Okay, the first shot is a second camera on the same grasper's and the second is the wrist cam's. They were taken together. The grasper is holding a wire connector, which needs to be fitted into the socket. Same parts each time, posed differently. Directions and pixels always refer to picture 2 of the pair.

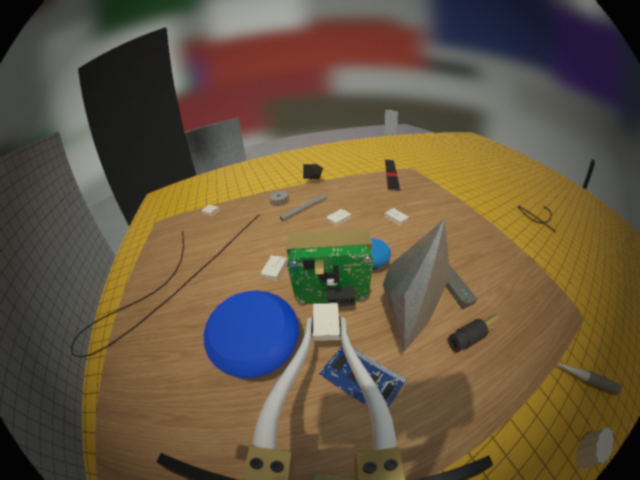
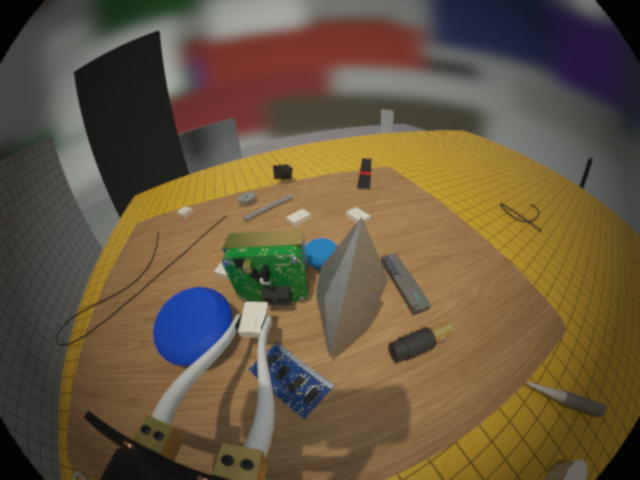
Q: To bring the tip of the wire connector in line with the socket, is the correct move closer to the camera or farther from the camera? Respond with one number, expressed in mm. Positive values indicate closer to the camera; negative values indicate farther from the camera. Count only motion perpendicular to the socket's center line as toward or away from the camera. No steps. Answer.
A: -2.6
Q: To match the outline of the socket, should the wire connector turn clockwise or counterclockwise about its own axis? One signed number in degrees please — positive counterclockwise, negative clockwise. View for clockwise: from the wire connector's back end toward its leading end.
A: 2
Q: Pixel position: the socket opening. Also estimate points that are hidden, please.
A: [276, 301]
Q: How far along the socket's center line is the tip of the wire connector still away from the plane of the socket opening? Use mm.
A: 8.2 mm

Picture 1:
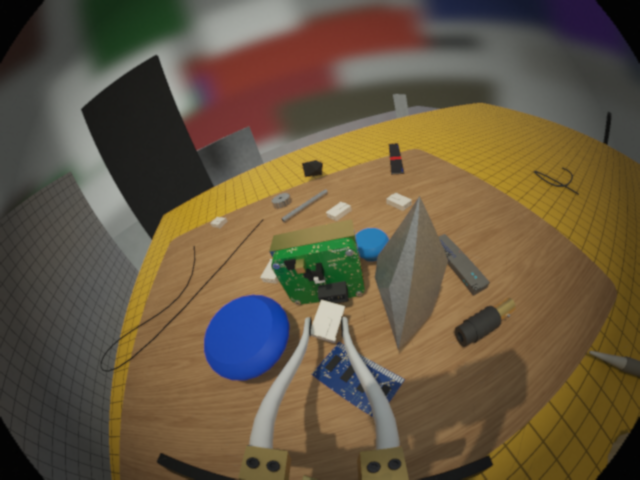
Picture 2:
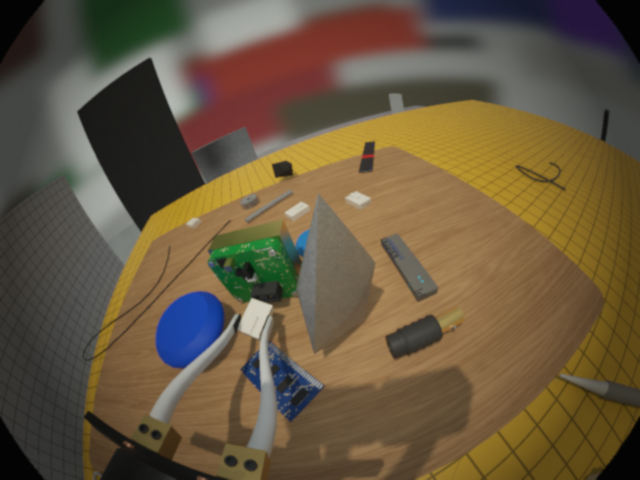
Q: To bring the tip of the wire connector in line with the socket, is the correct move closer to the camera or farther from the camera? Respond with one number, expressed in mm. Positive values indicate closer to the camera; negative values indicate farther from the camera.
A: -1.7
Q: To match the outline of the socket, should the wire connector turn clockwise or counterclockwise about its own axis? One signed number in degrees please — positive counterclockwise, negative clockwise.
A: 13
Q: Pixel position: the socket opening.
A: [265, 298]
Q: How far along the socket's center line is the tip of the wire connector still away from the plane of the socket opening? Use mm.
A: 6.3 mm

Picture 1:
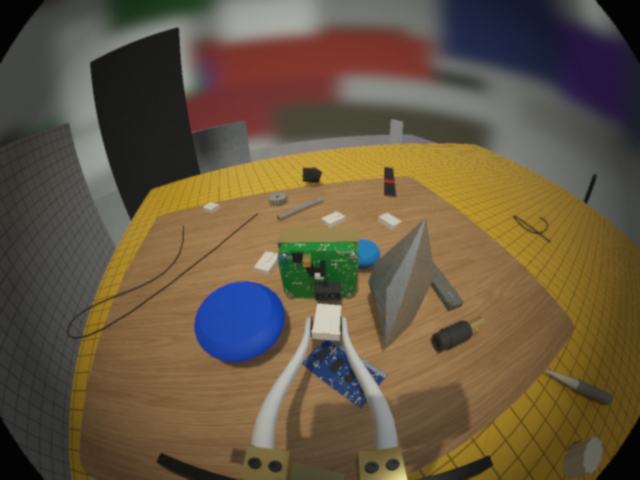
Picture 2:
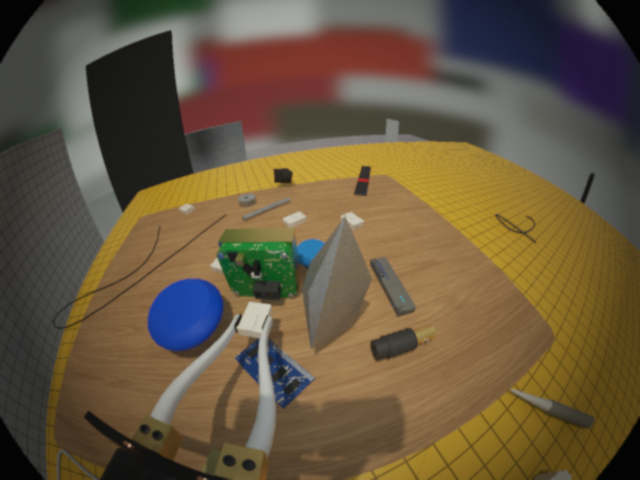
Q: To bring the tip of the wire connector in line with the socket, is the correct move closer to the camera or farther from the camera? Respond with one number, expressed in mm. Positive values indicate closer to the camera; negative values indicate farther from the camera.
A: -7.6
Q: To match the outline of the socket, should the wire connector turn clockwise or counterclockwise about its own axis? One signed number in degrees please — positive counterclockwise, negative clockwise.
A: 2
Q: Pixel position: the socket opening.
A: [265, 295]
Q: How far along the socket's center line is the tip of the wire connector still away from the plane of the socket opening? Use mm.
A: 17.4 mm

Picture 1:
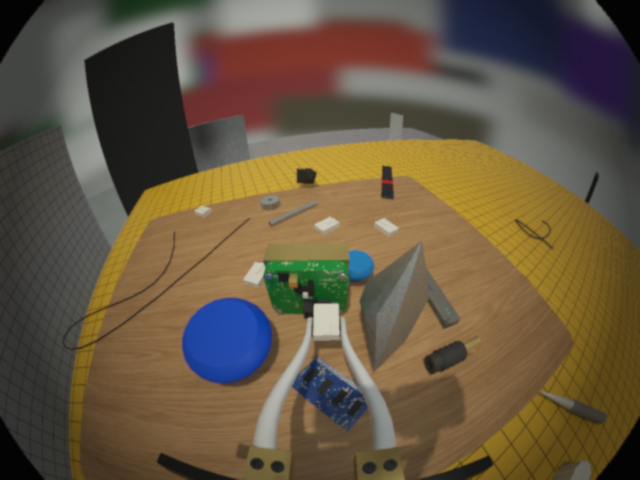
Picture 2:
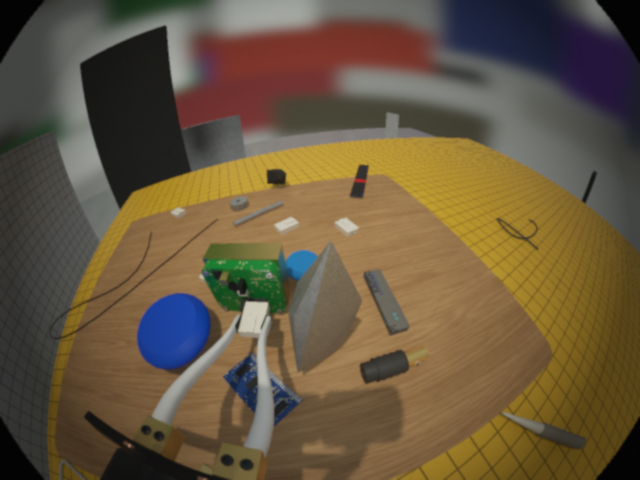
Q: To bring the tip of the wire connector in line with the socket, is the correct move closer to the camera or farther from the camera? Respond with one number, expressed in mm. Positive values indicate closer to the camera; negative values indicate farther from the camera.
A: -15.2
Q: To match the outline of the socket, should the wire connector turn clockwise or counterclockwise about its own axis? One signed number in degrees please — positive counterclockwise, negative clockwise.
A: 0
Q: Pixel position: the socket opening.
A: [253, 313]
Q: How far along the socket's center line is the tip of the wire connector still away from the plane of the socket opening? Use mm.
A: 0.2 mm
